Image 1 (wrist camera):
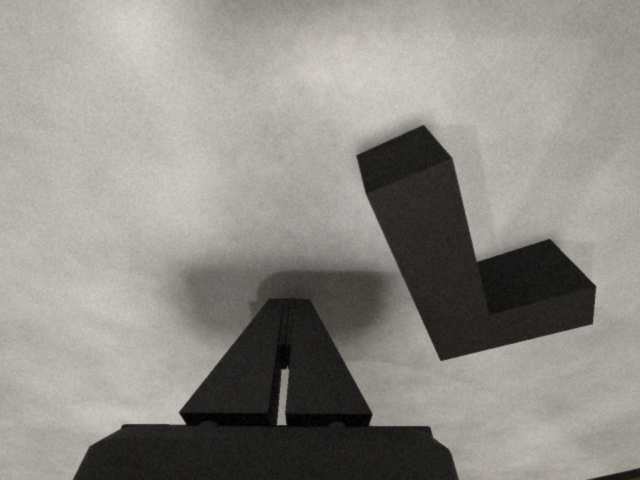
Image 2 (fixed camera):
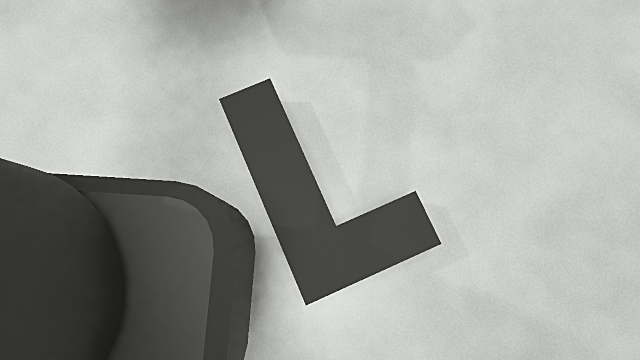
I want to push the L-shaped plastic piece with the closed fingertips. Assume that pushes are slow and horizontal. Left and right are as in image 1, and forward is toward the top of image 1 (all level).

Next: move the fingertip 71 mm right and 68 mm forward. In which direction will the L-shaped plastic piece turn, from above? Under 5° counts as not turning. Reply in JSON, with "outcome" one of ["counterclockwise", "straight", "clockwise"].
{"outcome": "clockwise"}
